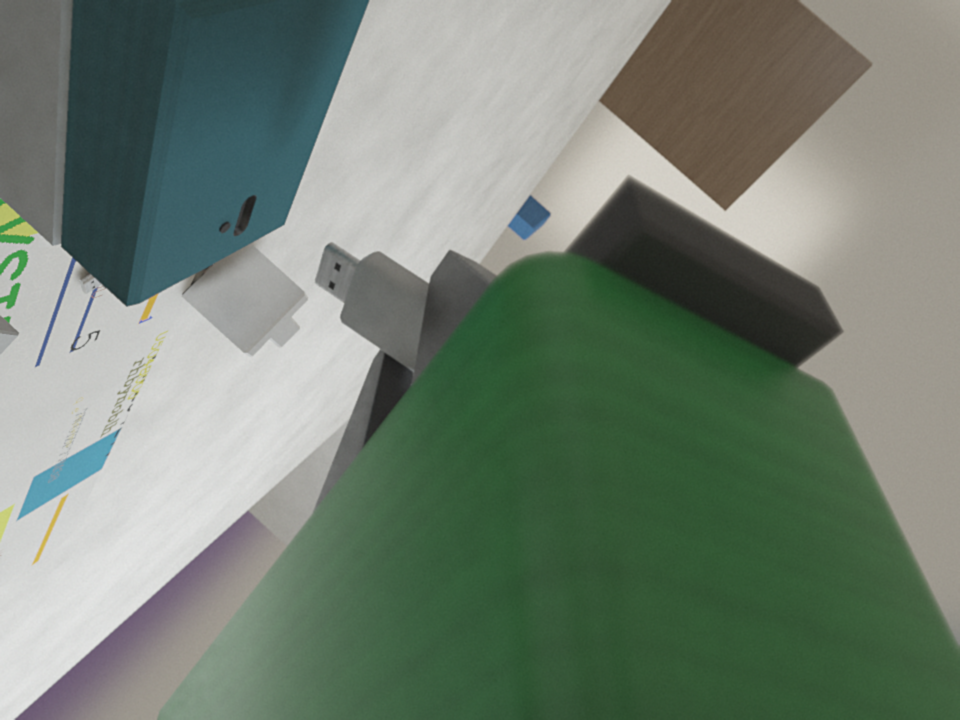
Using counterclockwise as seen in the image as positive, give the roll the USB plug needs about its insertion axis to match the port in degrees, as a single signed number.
8
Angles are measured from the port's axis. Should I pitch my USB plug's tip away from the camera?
No.
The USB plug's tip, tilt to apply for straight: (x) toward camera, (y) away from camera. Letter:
x
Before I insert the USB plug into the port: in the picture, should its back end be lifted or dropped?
Dropped
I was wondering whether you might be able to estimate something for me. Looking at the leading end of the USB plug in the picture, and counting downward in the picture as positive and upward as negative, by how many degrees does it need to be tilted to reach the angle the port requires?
-8°
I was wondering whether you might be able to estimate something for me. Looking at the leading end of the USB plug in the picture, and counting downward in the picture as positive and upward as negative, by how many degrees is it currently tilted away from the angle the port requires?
+8°
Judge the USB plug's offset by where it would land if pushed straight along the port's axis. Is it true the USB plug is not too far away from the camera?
No
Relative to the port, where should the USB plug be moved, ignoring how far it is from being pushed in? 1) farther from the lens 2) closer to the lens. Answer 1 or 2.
2
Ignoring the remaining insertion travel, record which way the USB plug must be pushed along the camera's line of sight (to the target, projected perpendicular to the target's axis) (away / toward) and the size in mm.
Toward, 2.3 mm
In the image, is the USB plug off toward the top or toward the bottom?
Top
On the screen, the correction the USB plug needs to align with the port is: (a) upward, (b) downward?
(b) downward
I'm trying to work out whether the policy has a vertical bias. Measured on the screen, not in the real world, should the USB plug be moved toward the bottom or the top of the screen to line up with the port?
Bottom
